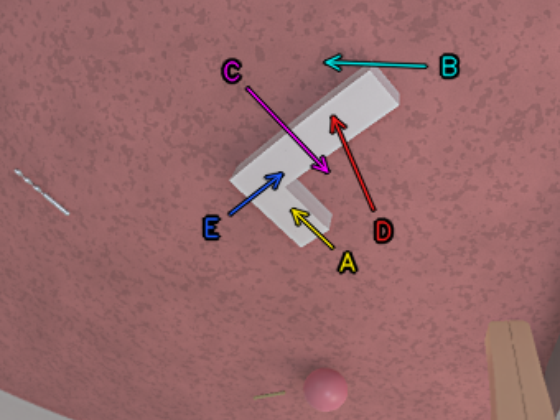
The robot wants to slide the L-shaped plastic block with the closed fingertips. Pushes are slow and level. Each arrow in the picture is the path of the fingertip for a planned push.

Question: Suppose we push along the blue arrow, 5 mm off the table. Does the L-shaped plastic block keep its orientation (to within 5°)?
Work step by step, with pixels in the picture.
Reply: The push goes from (230, 213) to (280, 174).
In the picture, it goes mostly right.
The center of mass is at (305, 158).
The push's line passes through the center of mass.
Pushing right, through the center of mass, slides it with almost no turn.
Answer: Yes.
